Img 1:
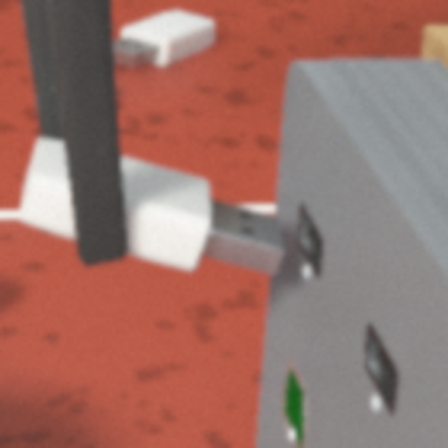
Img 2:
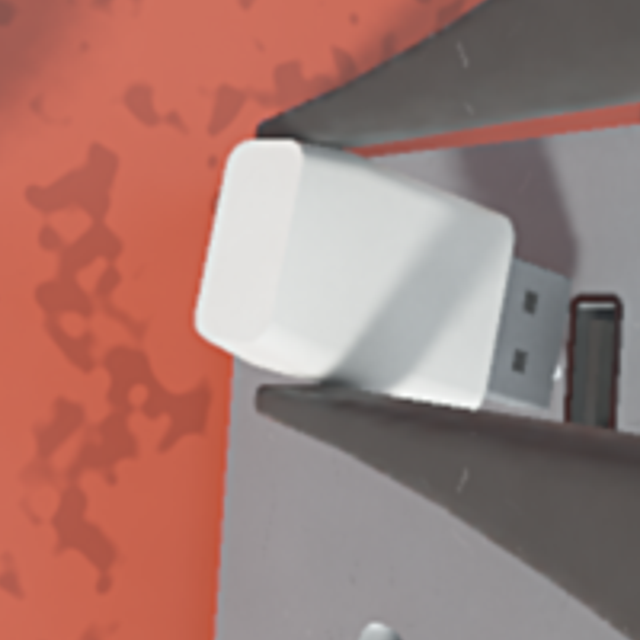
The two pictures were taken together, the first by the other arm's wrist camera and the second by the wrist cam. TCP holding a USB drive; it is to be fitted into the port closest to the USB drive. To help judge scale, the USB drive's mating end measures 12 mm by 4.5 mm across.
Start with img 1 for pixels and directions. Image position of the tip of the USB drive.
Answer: [278, 246]

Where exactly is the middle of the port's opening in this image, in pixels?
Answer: [310, 240]

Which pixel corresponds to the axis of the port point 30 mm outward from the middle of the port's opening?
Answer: [110, 246]

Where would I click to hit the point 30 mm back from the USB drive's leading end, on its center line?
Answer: [85, 193]

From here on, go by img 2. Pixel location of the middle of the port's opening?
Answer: [592, 372]

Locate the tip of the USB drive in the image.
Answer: [541, 343]

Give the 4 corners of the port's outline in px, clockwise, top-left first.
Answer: [577, 304], [615, 304], [607, 443], [569, 439]

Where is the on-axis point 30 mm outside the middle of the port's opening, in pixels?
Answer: [309, 349]

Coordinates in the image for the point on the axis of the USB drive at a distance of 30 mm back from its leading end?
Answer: [320, 265]

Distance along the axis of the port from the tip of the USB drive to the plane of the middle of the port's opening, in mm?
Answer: 4.2 mm

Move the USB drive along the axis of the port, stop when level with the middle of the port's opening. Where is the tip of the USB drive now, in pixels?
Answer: [578, 346]

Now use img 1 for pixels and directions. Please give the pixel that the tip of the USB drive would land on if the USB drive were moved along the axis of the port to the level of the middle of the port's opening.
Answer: [305, 245]

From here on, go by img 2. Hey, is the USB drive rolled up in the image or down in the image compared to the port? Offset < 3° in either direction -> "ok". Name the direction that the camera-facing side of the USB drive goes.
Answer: ok

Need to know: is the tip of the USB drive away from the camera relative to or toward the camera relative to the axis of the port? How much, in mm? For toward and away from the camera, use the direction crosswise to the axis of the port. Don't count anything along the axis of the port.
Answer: Away, 2.0 mm

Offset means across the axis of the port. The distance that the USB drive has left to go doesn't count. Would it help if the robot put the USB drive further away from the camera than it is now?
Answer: No

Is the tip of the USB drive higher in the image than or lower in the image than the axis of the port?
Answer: Higher

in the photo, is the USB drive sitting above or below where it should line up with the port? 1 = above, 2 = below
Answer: 1

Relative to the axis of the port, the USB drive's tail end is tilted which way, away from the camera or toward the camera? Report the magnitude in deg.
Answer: Toward, 14.2°

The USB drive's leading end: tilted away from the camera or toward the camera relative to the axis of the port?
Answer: Away

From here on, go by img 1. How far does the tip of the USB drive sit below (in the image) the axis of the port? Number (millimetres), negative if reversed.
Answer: +0.8

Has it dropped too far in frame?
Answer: Yes
